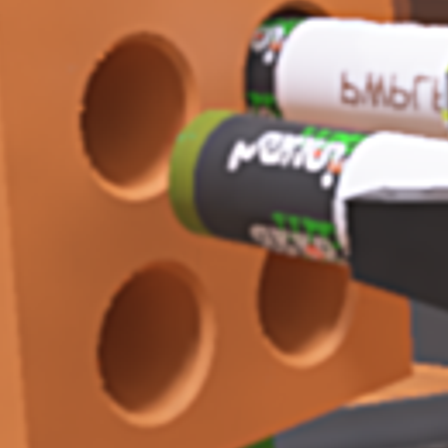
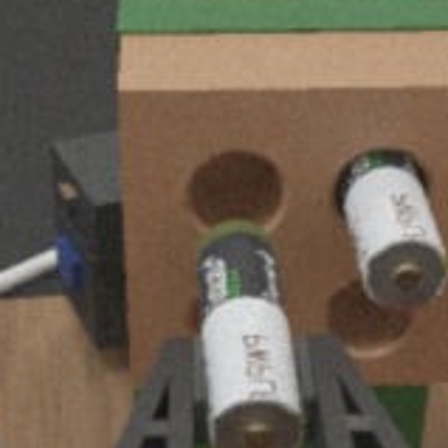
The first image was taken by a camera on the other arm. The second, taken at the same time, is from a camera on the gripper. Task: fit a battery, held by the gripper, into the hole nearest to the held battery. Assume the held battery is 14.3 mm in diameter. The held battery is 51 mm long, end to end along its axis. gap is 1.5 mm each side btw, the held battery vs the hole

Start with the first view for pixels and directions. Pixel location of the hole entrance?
(140, 115)
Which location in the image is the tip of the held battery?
(208, 172)
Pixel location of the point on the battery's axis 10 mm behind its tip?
(275, 184)
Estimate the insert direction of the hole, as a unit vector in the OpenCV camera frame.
[-0.78, -0.04, 0.63]
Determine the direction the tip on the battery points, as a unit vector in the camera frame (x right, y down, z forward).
[-0.79, -0.08, 0.61]
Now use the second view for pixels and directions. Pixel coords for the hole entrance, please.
(236, 197)
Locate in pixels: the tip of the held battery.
(235, 253)
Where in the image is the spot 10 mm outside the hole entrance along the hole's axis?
(239, 223)
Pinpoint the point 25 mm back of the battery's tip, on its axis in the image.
(245, 335)
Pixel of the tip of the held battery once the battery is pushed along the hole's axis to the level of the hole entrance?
(233, 224)
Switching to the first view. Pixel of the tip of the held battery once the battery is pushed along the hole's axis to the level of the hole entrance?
(140, 164)
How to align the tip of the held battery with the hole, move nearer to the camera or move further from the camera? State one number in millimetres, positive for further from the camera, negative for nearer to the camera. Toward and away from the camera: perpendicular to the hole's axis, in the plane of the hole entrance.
-1
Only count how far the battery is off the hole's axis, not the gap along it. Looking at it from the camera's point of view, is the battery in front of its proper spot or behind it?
behind
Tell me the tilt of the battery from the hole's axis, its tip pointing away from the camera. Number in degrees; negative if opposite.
-1.7
